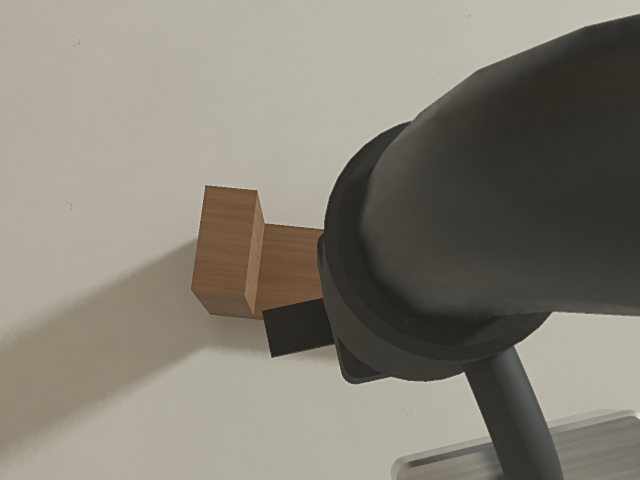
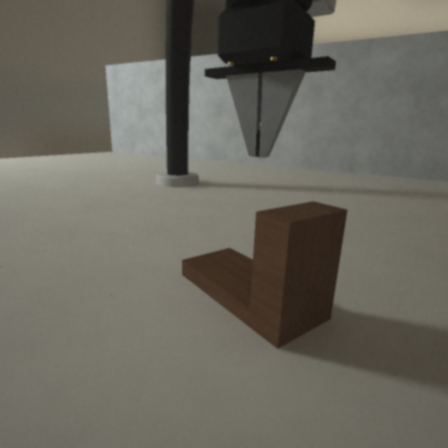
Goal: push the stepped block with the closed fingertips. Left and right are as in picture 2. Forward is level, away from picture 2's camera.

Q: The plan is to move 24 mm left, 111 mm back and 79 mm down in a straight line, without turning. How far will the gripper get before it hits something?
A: About 88 mm
